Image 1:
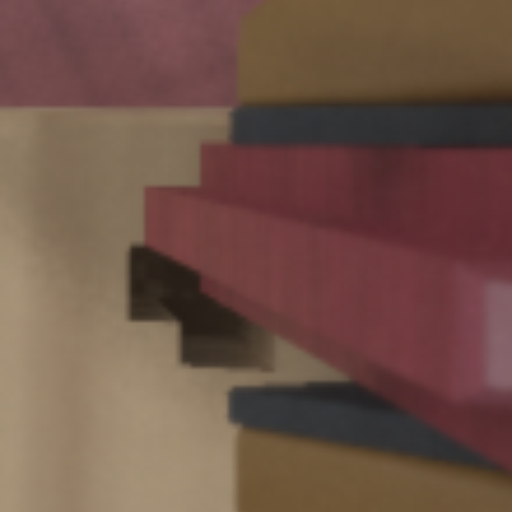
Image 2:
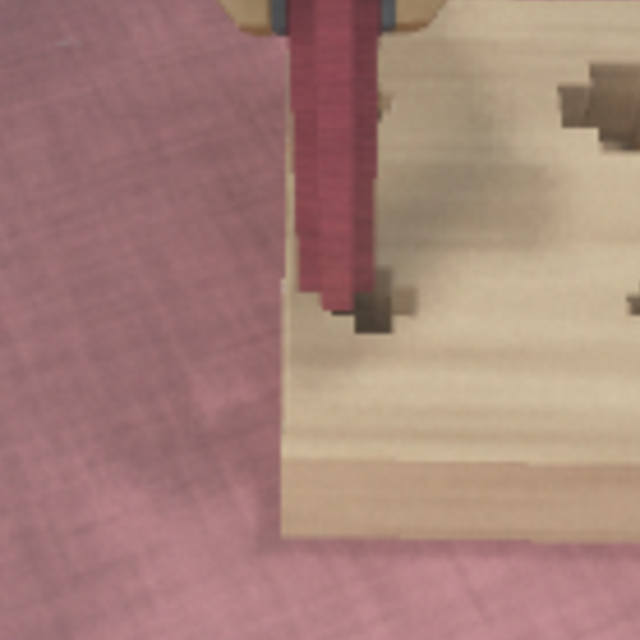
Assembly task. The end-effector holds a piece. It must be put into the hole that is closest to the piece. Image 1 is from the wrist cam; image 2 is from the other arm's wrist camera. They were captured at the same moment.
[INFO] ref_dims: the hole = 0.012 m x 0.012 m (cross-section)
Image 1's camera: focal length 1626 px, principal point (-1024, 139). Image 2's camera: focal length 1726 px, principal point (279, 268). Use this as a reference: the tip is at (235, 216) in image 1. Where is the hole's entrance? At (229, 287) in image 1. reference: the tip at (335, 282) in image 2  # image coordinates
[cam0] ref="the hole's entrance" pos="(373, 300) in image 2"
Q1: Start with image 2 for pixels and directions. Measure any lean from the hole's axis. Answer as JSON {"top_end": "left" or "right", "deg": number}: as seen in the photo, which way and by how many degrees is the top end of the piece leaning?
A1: {"top_end": "left", "deg": 2}
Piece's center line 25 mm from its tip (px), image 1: (305, 235)
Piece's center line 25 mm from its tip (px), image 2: (334, 160)
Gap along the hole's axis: 4 mm
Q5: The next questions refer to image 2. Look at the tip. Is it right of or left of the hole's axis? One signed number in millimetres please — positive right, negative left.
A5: -5
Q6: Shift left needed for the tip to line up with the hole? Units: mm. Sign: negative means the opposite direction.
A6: -5
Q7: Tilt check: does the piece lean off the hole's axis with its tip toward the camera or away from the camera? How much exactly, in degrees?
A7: 1 deg away
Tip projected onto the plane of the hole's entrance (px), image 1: (225, 211)
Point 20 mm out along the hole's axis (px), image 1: (282, 326)
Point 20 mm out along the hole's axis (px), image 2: (381, 206)
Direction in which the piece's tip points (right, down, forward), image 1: [0.51, 0.00, 0.86]
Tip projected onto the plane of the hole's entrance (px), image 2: (334, 301)
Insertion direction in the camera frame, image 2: [-0.01, 0.64, 0.77]
